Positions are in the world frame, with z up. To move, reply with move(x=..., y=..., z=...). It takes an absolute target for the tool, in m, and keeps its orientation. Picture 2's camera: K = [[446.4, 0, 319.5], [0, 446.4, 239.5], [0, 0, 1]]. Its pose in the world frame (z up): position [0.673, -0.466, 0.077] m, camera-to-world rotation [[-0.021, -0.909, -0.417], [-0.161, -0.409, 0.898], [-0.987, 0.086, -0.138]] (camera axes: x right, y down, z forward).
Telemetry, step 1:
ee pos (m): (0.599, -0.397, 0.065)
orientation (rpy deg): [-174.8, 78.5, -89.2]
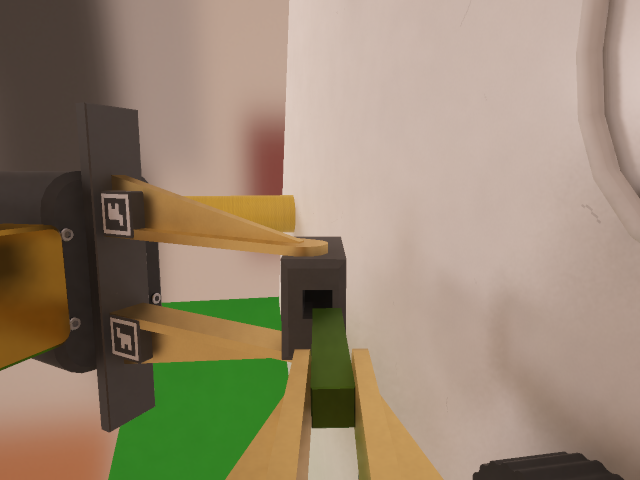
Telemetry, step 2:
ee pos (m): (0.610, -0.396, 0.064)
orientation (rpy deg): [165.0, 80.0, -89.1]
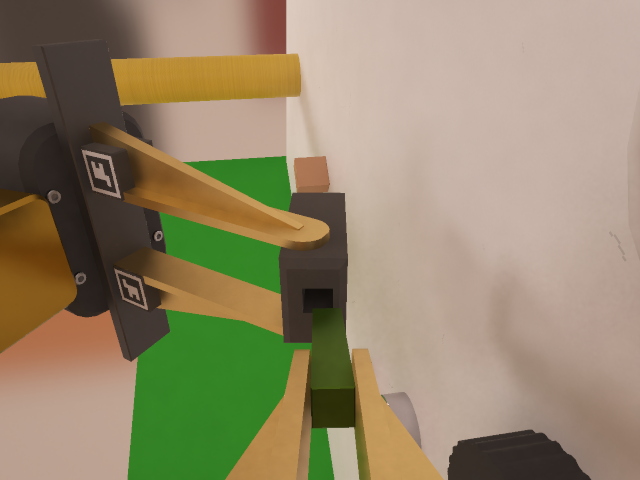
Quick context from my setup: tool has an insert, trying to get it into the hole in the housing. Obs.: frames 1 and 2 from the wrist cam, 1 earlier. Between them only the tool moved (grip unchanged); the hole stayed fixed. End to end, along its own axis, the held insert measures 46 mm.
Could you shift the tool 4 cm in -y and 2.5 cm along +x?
move(x=0.635, y=-0.436, z=0.064)

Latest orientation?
[165.0, 80.0, -89.1]
